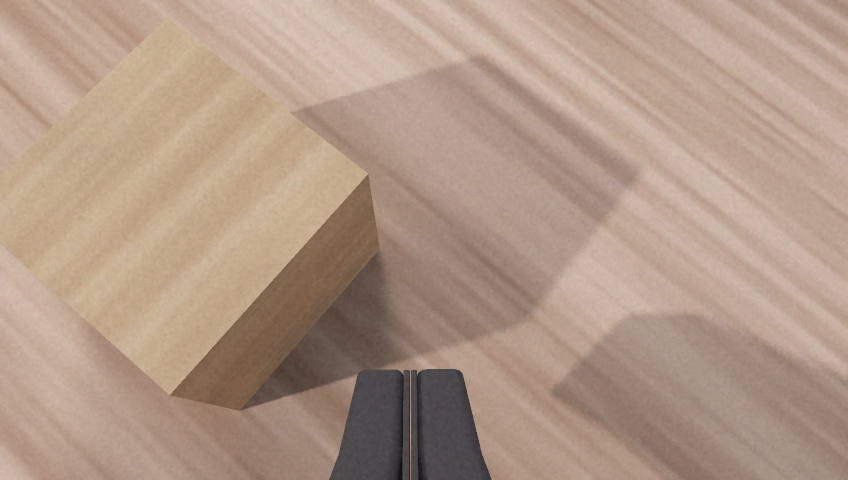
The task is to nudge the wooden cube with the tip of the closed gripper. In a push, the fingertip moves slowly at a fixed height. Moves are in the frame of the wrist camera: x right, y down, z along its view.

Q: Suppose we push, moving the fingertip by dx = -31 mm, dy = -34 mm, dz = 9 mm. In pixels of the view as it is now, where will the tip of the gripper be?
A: (260, 232)

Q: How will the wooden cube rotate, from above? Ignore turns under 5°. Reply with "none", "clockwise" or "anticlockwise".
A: anticlockwise
